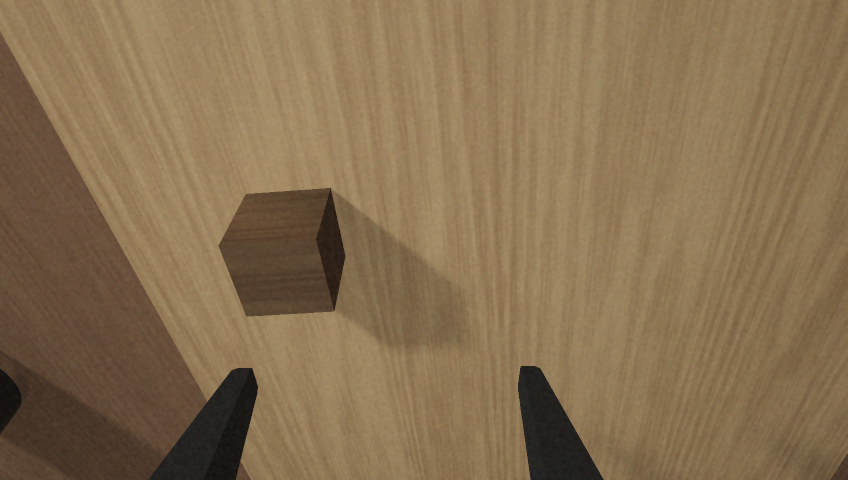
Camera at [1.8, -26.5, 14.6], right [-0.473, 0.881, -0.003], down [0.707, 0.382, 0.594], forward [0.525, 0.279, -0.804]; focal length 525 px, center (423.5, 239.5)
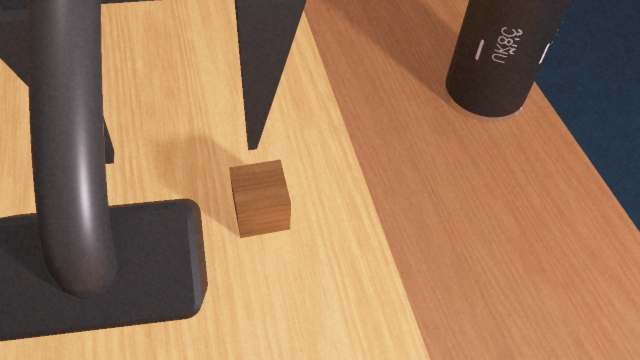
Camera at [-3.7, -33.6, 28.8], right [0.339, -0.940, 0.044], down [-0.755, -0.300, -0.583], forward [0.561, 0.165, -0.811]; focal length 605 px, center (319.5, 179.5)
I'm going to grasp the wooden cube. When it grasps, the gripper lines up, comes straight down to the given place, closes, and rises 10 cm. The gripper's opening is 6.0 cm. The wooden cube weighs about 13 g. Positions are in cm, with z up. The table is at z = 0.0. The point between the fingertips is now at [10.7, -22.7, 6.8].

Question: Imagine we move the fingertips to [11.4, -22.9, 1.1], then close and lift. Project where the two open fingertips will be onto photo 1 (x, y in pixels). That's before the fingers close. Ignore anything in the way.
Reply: [289, 245] and [476, 243]

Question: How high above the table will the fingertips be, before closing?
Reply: 1.1 cm

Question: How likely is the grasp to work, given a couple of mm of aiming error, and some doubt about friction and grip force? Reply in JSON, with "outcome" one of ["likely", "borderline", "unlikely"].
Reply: {"outcome": "unlikely"}
